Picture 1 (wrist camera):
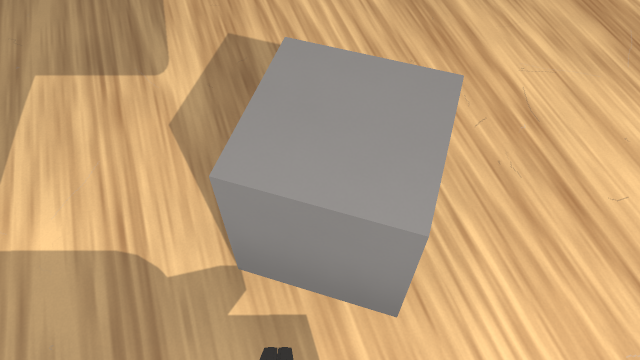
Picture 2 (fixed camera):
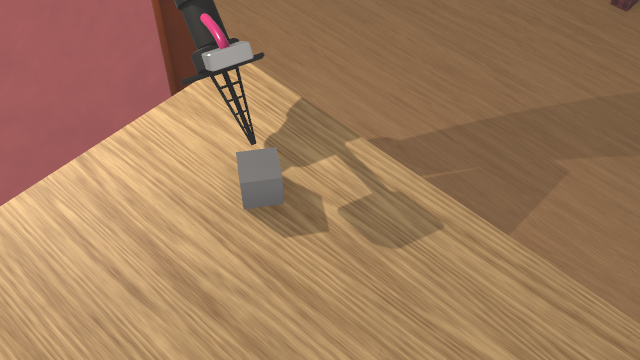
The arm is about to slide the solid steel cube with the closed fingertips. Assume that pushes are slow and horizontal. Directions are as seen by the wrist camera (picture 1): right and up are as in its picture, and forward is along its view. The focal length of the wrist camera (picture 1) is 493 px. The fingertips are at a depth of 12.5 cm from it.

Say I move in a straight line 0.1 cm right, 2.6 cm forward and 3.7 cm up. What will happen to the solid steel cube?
It slides, and turns clockwise by about 10° (seen from above).
